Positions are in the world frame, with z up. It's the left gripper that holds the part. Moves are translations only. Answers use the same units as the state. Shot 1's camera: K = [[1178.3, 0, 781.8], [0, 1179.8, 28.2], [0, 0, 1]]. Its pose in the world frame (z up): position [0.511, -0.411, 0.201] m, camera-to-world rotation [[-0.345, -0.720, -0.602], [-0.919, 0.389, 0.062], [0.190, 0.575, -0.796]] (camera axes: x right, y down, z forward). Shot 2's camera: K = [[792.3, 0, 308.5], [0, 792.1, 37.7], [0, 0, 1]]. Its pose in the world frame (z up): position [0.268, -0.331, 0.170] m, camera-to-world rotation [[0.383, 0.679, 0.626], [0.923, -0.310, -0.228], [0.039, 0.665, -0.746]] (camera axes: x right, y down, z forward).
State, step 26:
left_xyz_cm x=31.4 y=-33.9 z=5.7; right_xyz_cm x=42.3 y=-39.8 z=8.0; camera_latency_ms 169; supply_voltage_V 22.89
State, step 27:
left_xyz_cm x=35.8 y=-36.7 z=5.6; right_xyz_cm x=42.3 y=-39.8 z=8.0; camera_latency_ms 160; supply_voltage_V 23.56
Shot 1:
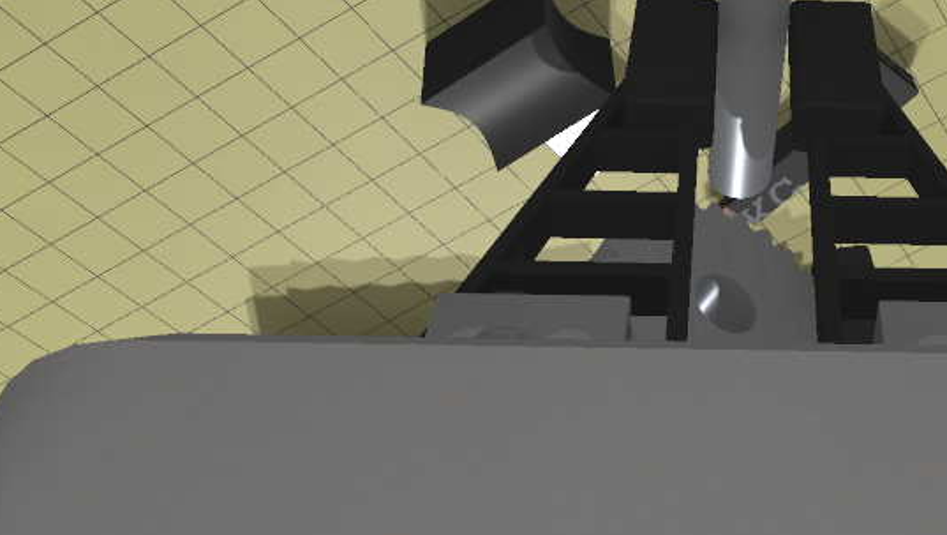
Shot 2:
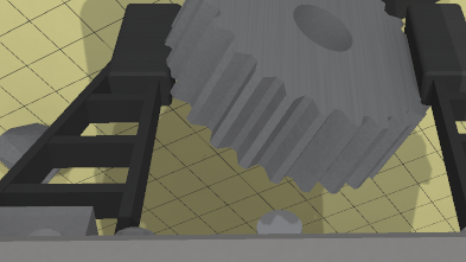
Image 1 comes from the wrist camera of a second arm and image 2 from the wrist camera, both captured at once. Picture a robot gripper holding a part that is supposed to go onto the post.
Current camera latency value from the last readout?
160 ms

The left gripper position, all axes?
x=35.8 y=-36.7 z=5.6

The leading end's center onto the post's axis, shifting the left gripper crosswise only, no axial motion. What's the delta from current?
x=0.0 y=0.0 z=0.0
